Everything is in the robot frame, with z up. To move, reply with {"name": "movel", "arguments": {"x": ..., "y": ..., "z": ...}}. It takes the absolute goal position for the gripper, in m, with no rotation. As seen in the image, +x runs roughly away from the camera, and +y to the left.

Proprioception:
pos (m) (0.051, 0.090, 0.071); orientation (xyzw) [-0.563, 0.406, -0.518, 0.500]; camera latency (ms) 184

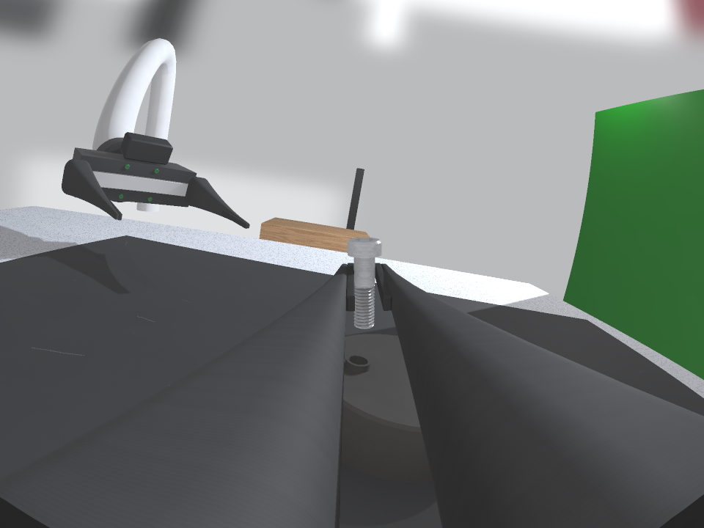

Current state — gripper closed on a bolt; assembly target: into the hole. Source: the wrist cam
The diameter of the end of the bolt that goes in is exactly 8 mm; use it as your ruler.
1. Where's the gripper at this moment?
(0.051, 0.090, 0.071)
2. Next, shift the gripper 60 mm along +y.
{"name": "movel", "arguments": {"x": 0.051, "y": 0.150, "z": 0.071}}
